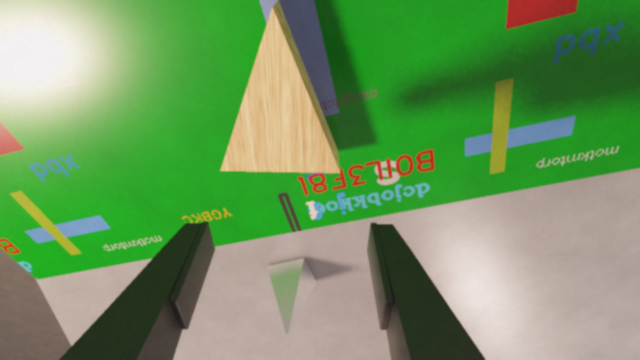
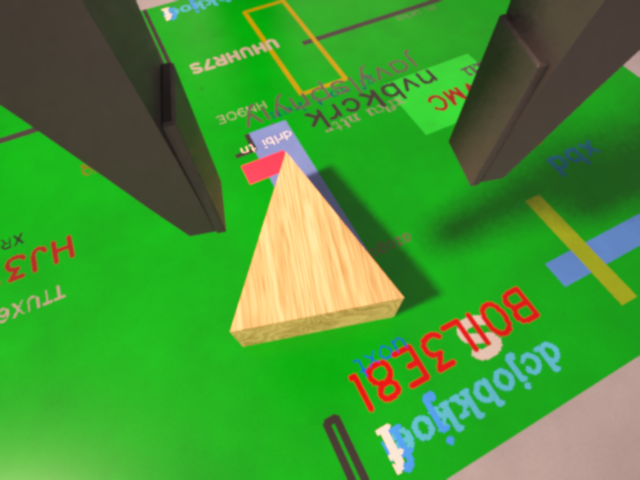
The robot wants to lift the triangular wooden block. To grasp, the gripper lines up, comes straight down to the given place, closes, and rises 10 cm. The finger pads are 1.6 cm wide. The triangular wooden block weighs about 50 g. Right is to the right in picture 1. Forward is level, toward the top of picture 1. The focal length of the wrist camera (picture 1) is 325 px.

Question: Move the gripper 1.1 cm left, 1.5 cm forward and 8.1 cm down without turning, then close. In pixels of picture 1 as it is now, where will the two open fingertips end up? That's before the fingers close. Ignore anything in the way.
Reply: [225, 118] and [334, 119]

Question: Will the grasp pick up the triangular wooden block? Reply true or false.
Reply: true

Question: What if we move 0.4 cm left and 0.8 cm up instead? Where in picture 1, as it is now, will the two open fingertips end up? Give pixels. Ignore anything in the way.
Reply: [196, 249] and [360, 250]

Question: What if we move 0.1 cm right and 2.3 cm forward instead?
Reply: [202, 190] and [375, 191]

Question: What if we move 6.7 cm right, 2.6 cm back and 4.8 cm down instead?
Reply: [358, 208] and [468, 208]

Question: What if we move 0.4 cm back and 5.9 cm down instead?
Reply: [241, 165] and [354, 166]

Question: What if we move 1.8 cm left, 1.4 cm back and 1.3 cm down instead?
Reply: [187, 237] and [324, 237]

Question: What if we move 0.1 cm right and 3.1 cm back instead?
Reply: [227, 283] and [365, 283]

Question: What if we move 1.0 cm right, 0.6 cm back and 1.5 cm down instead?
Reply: [245, 222] and [385, 222]
